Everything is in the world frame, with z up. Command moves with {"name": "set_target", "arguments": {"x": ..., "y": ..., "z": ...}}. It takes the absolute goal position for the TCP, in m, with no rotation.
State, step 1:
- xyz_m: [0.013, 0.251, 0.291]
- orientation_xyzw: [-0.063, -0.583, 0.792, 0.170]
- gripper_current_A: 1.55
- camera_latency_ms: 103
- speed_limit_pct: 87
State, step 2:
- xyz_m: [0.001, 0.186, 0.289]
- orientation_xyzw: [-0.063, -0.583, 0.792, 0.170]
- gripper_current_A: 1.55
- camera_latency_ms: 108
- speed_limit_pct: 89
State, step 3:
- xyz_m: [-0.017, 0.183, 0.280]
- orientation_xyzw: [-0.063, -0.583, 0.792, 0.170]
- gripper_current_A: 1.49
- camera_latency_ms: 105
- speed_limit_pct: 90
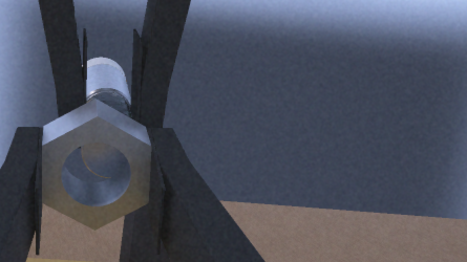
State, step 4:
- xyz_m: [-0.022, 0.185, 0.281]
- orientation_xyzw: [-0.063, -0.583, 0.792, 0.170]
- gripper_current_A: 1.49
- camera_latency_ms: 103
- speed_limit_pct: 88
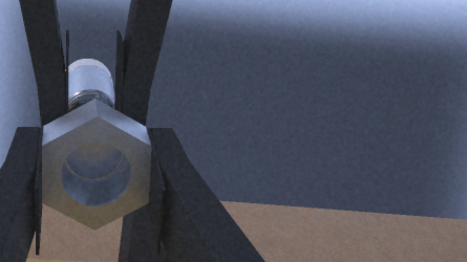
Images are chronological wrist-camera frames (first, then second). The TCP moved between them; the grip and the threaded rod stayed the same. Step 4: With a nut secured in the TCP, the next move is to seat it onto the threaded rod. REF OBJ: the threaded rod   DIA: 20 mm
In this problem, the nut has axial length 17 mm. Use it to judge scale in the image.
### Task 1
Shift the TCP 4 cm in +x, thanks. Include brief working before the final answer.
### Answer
Now at [-0.022, 0.185, 0.281]
Move by [0.040, 0.000, 0.000]
x: -0.022 + 0.040 = 0.018
y: 0.185 + 0.000 = 0.185
z: 0.281 + 0.000 = 0.281
So: {"name": "set_target", "arguments": {"x": 0.018, "y": 0.185, "z": 0.281}}
